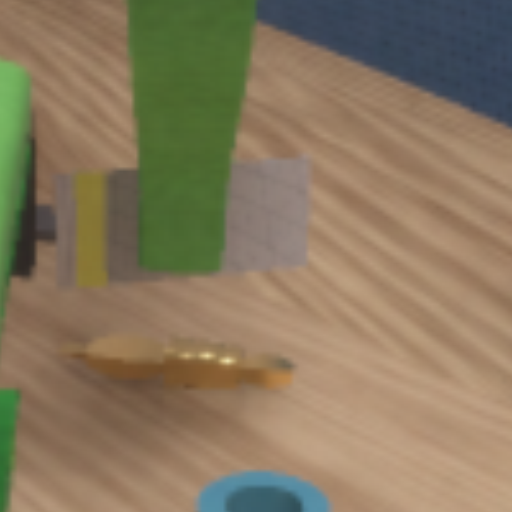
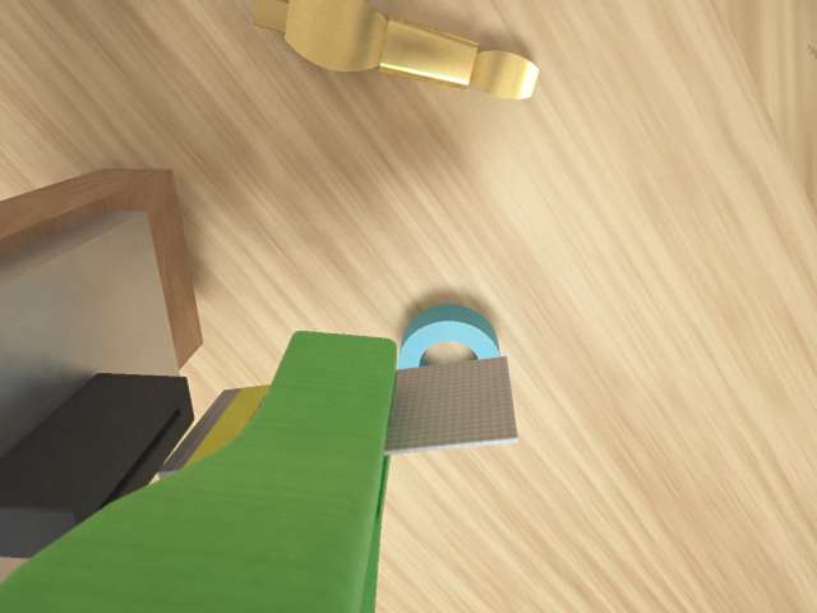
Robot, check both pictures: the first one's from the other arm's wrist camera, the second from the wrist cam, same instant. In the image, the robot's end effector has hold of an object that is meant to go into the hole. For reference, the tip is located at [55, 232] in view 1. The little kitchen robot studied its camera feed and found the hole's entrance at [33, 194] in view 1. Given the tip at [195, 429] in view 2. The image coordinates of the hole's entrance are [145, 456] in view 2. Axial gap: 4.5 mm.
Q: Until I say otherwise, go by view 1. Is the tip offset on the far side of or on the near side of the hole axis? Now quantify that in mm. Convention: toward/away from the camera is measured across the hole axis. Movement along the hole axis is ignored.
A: far side, 2.1 mm
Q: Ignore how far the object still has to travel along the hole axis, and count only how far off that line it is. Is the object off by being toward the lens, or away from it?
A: Away from the lens, 2.1 mm.
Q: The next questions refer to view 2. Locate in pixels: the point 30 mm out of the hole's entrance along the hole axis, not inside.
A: [334, 466]
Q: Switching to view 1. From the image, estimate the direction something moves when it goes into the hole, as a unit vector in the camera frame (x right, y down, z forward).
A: [-1.00, -0.01, 0.04]
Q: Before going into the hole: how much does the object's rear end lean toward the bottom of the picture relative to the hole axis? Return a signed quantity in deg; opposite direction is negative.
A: -5
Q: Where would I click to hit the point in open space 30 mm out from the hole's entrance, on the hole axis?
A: [185, 195]
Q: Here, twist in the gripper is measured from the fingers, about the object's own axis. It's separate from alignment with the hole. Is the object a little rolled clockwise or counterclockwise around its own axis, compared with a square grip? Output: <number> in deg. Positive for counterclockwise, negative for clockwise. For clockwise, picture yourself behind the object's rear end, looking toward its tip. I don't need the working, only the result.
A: -12
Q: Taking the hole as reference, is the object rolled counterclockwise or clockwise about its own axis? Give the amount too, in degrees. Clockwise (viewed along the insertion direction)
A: clockwise, 3°
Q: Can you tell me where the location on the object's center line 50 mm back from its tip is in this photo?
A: [293, 213]
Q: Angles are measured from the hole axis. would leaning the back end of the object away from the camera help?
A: no
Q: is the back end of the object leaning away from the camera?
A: yes
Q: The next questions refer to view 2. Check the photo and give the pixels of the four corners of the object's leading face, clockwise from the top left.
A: [223, 390], [225, 395], [159, 478], [156, 472]
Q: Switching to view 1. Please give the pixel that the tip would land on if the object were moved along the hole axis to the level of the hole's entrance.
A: [33, 231]
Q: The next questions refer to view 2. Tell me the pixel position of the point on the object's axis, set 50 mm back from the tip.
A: [489, 396]
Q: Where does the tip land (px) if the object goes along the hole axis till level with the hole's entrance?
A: [169, 428]
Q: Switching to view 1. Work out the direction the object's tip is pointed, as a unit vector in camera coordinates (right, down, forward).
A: [-0.99, 0.05, -0.14]
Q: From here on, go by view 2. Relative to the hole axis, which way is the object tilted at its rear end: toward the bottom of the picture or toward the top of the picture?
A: up
